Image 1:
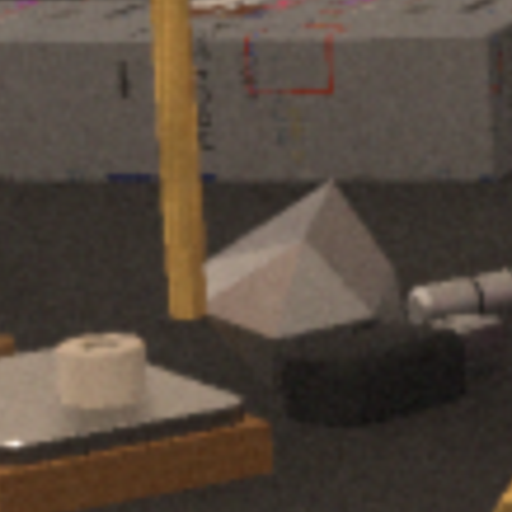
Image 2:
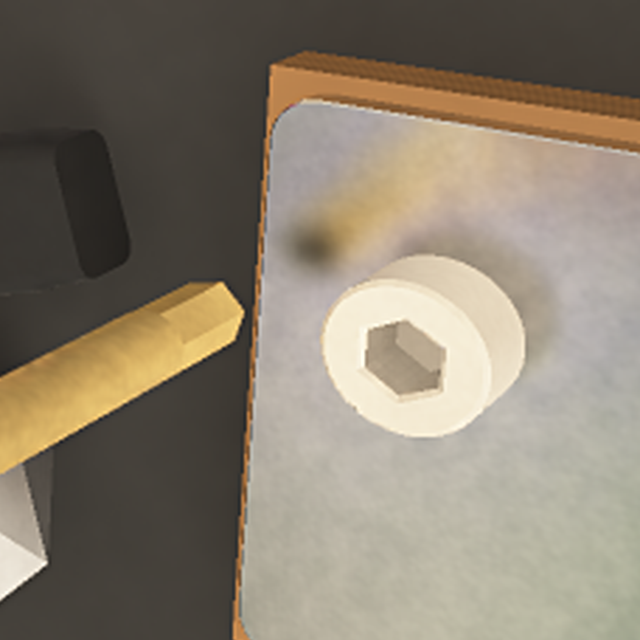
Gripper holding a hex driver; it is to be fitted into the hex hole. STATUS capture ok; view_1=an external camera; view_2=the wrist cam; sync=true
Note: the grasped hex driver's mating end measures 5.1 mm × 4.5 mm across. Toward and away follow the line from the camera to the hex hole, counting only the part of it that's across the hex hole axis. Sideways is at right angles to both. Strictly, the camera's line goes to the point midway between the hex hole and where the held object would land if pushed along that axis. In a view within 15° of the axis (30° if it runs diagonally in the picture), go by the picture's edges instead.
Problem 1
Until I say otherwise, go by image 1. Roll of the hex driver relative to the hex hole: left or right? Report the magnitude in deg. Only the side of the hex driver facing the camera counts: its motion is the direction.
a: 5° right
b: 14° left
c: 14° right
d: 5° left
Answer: b
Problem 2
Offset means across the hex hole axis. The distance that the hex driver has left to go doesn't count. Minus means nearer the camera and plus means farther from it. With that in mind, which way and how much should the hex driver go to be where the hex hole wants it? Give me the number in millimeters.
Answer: -5.2 mm
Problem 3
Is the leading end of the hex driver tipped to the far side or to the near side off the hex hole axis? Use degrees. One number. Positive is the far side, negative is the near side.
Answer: +2
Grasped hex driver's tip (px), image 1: [189, 316]
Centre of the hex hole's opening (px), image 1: [100, 343]
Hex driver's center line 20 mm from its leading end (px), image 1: [180, 167]
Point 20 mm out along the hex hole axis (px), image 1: [89, 192]
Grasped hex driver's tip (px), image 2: [213, 310]
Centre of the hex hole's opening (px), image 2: [400, 359]
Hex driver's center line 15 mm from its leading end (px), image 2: [114, 363]
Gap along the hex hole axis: 1.7 mm
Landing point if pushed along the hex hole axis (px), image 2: [223, 304]
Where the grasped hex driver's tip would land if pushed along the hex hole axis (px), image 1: [190, 328]
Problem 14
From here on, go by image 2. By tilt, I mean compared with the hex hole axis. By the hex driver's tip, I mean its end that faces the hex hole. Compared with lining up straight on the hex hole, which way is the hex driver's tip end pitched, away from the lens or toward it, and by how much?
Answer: Away from the lens, 2°
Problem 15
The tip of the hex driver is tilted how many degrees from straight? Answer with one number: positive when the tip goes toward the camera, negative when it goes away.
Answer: -2°
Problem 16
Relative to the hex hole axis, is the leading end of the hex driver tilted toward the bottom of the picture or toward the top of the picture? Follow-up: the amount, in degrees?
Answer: 1° down
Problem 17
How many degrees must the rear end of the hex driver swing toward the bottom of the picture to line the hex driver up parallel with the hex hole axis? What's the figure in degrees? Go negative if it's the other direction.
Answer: +1
